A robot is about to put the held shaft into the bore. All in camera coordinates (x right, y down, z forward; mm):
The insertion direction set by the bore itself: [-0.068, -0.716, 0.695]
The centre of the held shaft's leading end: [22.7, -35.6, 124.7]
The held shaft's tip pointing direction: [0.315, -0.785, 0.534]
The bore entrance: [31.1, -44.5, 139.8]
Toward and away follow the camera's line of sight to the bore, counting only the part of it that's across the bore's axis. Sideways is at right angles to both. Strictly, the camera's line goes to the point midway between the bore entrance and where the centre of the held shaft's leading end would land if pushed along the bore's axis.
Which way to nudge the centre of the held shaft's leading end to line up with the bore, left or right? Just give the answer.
right
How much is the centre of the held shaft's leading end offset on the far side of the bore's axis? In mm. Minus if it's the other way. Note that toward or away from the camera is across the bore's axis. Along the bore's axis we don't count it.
-8.6
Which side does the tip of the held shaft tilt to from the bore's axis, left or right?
right
